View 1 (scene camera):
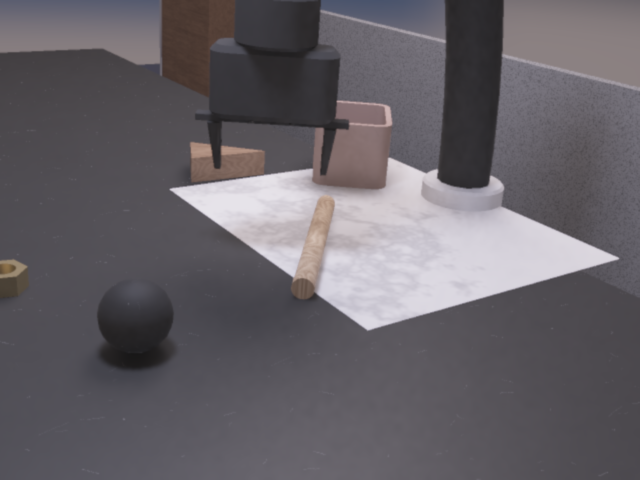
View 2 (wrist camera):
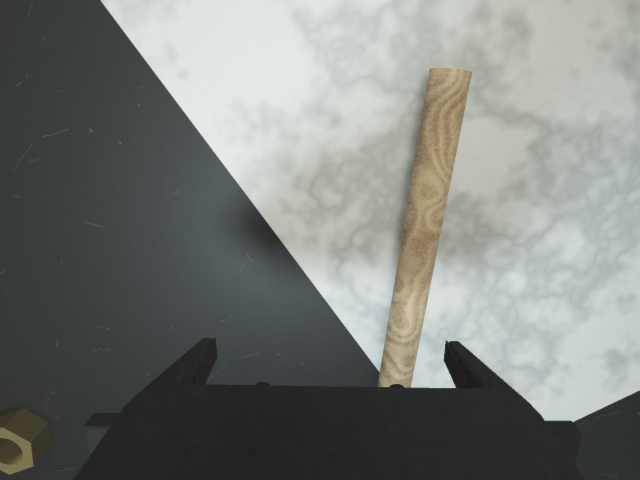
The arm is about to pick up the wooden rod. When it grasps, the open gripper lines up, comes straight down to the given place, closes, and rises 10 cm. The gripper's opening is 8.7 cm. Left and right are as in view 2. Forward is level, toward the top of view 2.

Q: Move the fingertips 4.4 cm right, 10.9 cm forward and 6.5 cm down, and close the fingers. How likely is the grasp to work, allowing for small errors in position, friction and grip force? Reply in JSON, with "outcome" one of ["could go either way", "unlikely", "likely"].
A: {"outcome": "could go either way"}

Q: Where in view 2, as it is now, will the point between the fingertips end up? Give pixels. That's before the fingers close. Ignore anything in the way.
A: [429, 58]

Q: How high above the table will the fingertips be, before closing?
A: 0.8 cm

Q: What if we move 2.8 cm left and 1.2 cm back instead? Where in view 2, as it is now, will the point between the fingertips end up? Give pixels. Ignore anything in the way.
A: [259, 373]

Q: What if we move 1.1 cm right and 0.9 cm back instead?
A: [357, 369]
